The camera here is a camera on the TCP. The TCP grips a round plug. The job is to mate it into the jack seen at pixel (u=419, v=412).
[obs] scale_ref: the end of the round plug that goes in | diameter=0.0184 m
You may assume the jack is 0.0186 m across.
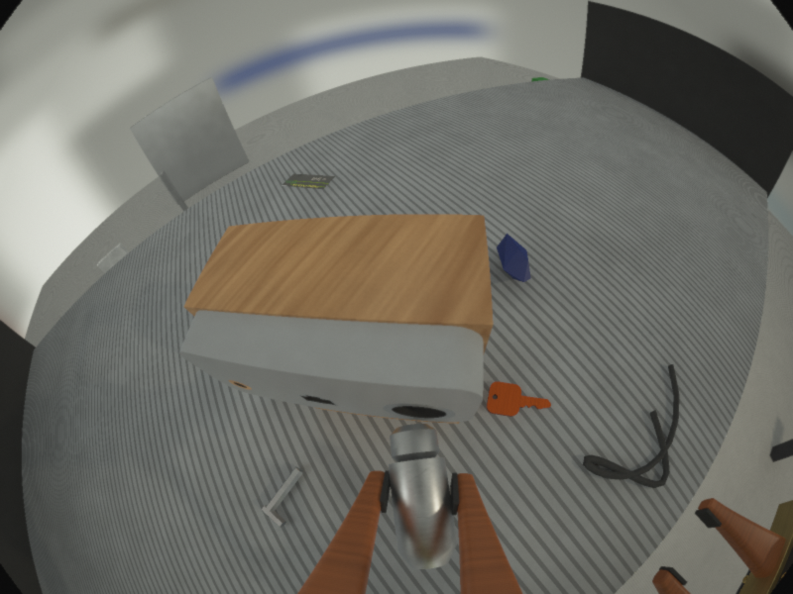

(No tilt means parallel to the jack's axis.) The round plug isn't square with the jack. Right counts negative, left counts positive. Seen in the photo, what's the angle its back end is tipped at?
-13.3°
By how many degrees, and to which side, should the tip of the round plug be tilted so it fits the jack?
13.3° to the right
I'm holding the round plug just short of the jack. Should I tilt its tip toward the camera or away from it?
Toward the camera.
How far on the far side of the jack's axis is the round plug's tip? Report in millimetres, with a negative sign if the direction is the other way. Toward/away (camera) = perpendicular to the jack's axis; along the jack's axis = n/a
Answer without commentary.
+18
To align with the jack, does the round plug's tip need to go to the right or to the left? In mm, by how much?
Right, 2 mm
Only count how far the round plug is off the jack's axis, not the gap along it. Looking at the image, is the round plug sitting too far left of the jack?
Yes
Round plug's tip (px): (412, 427)
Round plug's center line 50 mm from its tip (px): (427, 550)
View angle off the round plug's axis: 79.4°
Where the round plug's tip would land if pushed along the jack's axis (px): (412, 421)
